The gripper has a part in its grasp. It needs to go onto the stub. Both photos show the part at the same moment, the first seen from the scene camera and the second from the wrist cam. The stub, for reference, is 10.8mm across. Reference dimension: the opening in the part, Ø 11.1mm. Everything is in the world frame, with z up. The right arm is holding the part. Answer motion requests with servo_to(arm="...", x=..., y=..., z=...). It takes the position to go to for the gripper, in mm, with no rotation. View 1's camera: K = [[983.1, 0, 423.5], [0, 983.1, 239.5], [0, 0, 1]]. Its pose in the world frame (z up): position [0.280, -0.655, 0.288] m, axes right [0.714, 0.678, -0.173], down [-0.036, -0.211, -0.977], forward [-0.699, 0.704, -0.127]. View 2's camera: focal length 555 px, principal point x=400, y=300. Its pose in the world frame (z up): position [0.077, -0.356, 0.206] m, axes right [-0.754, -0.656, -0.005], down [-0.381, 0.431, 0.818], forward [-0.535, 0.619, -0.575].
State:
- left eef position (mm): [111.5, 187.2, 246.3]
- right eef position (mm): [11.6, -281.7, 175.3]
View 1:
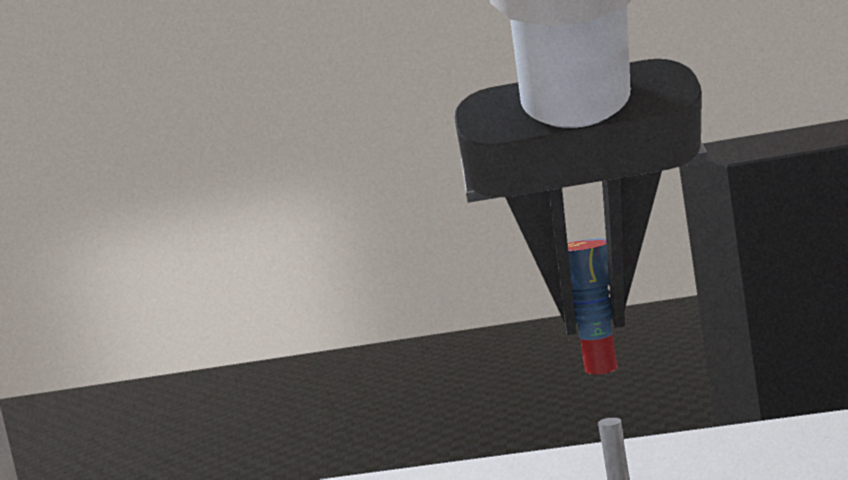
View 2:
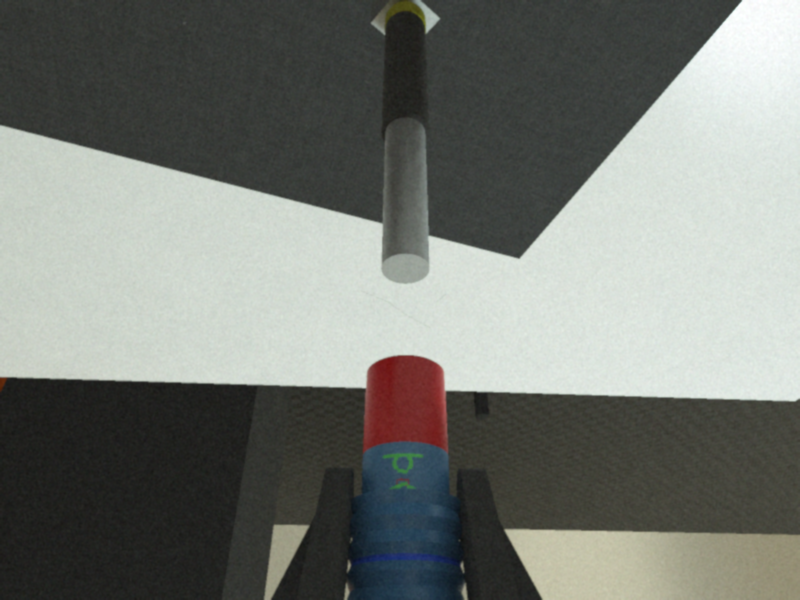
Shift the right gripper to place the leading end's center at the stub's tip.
servo_to(arm="right", x=11.6, y=-281.7, z=149.5)
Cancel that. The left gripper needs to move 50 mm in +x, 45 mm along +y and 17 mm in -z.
servo_to(arm="left", x=161.5, y=232.2, z=229.3)
